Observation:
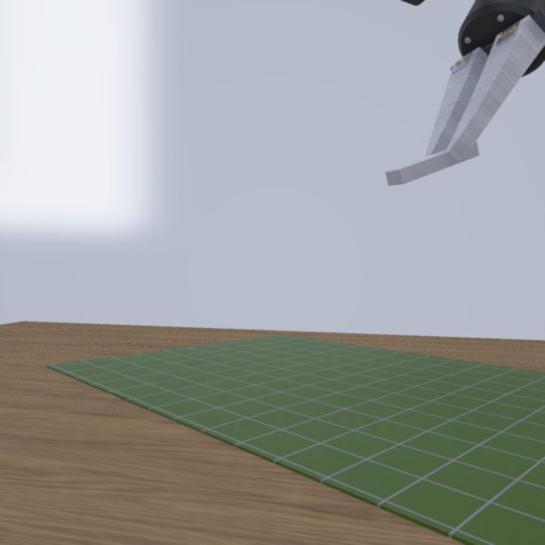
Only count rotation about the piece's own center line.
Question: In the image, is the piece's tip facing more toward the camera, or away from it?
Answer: Toward
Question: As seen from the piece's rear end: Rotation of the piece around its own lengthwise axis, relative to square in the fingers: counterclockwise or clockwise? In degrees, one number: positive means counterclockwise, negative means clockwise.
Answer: 10.1
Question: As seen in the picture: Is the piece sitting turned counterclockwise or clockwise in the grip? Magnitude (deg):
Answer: Clockwise, 10.1°
